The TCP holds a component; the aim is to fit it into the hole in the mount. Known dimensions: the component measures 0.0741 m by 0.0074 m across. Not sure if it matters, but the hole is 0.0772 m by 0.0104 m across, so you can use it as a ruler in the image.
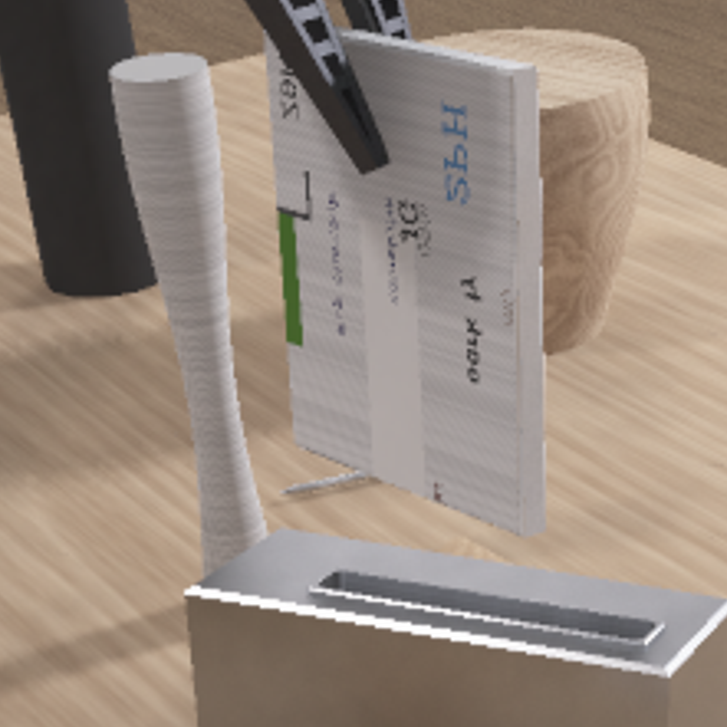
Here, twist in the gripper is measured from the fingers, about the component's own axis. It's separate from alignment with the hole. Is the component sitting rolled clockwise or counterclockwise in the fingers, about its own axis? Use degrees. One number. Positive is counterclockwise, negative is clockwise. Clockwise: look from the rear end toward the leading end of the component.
-24
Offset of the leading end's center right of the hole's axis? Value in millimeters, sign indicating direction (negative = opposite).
-13.3
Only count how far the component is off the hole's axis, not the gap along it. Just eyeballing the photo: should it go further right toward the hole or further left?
It should go further right.
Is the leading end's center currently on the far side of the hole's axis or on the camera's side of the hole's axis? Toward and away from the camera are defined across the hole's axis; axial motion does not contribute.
camera's side
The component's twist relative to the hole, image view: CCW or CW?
CW
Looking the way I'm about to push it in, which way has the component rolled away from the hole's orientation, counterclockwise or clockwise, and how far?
Clockwise, 24°.
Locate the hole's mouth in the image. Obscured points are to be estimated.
(483, 604)
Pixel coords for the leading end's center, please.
(414, 486)
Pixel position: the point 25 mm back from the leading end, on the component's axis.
(409, 367)
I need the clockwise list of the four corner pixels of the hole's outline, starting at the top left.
(313, 586), (337, 569), (659, 622), (640, 641)
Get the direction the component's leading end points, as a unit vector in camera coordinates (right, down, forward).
[0.00, 0.88, 0.47]
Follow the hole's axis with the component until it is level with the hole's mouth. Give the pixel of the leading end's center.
(421, 621)
